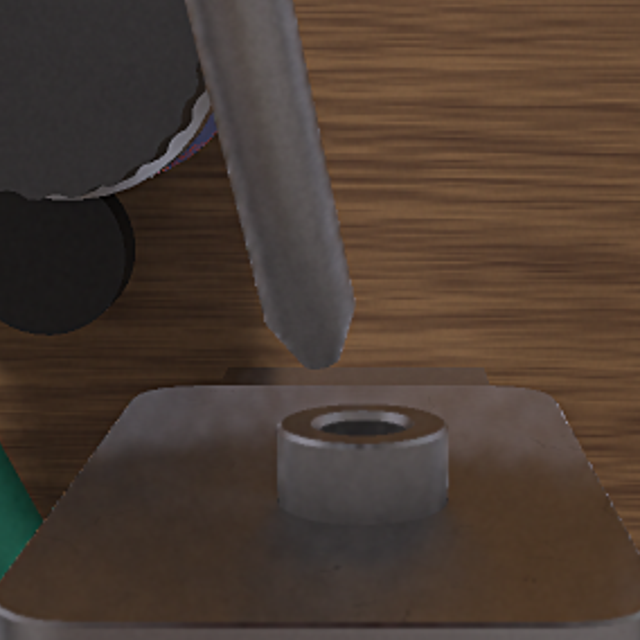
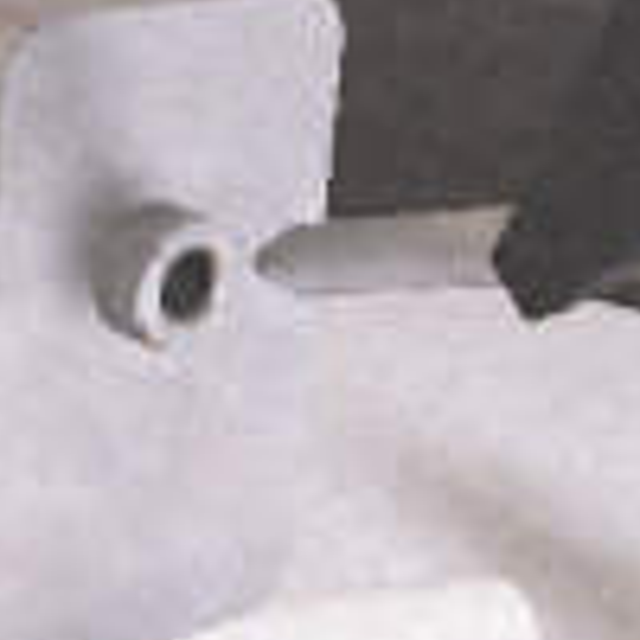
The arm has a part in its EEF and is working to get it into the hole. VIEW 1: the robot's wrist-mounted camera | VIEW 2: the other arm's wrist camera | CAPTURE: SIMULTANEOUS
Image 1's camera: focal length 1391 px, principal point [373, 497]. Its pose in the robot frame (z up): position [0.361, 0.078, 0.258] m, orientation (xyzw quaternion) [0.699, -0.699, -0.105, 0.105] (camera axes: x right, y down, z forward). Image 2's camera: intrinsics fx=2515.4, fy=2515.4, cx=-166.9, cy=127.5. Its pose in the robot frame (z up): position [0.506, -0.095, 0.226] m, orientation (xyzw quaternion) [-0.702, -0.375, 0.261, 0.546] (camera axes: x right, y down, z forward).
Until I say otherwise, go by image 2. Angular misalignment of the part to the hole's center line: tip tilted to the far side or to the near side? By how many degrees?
Near side, 2°
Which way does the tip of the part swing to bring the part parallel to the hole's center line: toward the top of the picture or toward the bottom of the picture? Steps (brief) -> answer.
Tip at [262, 263]
20 mm back along its center line: [435, 251]
If it were straight, that would be at [414, 323]
The difference has a component of 75.0 px toward the top of the picture
At about 10.57 px/mm, that's 75.0 / 10.57 = 7.1 mm
Its rear end leans asin(7.1 / 20) = 21° that way, so its tip points toward the bottom of the picture
So: Up
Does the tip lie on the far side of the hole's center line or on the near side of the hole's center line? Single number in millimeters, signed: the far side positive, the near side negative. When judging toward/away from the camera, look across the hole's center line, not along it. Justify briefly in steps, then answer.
Image 2: tip at [262, 263], hole at [191, 287]
Image 1: tip at [321, 359], hole at [362, 422]
Let g be the gap along the axis, d the offset away from image 2's camera, and s the offset downward in image 2
s ≈ -5.0 mm
In image 2 it looks 5.6 mm out along the axis: 0.74 g + 0.67 d + 0.01 s = 5.6
In image 1 it looks -3.4 mm across the axis (right is positive): -0.91 d + 0.42 s = -3.4
Solving: g = 6.3 mm, d = 1.4 mm
So: 1.4
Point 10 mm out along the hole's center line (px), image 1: [362, 306]
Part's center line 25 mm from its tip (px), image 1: [251, 56]
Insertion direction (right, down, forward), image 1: [0.00, 0.96, 0.29]
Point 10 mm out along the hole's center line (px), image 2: [261, 316]
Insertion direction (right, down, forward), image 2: [-0.58, -0.24, 0.78]
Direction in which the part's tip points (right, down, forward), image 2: [-0.70, 0.09, 0.71]
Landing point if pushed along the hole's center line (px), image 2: [218, 245]
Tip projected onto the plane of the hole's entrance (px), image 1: [321, 434]
